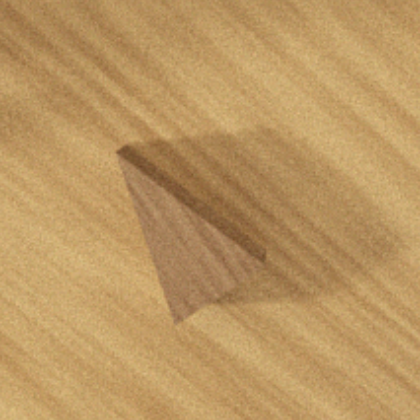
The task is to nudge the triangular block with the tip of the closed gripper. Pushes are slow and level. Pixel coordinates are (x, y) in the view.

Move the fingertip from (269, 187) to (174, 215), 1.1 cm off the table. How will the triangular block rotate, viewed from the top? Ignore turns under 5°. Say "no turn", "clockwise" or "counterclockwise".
counterclockwise
